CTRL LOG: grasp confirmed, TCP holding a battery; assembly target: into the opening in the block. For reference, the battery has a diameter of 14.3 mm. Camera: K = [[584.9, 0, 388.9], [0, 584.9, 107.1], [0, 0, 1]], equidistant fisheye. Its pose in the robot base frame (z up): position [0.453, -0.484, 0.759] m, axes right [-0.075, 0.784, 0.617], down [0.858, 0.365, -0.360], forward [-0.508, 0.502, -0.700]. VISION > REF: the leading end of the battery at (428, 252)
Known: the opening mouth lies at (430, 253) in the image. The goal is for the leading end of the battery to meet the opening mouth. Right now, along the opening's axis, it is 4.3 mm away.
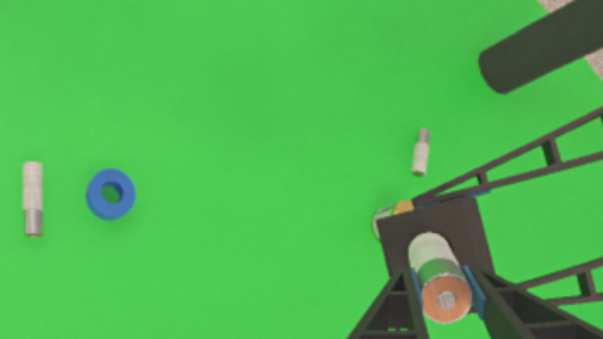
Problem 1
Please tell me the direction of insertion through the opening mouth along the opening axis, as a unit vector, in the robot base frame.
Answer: [-0.34, 0.74, -0.58]

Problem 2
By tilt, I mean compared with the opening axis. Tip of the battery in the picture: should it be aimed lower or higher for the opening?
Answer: lower

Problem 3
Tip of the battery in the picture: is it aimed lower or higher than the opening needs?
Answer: higher
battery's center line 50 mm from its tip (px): (446, 299)
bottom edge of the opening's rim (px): (430, 275)

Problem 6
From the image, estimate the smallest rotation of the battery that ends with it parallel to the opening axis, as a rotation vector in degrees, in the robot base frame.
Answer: [15, -3, -13]

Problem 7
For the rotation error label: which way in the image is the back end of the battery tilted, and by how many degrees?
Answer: Right, 16°

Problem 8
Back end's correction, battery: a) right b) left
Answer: b
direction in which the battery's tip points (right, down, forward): [-0.03, -0.01, 1.00]
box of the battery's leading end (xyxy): [408, 232, 449, 271]
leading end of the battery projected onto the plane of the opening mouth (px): (431, 251)
